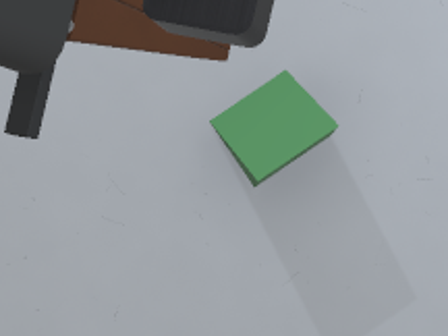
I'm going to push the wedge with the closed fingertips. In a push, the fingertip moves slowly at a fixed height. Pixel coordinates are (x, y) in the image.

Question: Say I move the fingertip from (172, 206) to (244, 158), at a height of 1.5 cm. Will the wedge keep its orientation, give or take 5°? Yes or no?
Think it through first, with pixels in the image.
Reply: In the image, it goes mostly right.
The center of mass is at (278, 135).
The push's line passes through the center of mass.
Pushing right, through the center of mass, slides it with almost no turn.
Answer: Yes
